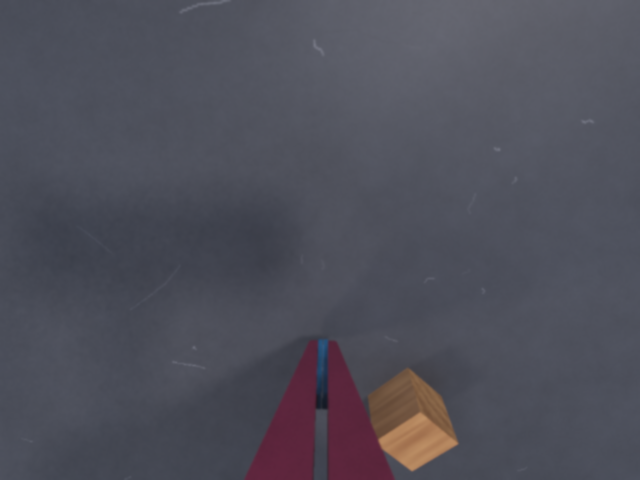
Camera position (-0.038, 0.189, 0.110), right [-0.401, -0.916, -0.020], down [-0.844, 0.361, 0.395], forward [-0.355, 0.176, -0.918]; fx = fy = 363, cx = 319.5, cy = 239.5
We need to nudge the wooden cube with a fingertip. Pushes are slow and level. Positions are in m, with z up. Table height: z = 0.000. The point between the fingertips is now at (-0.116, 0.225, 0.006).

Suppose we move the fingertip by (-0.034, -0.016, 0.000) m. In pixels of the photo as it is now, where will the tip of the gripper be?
(396, 399)

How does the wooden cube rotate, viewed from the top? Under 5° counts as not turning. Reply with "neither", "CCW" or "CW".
neither

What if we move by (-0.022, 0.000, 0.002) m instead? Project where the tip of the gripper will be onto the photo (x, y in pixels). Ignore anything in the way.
(345, 393)

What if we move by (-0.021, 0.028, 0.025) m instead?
(268, 470)
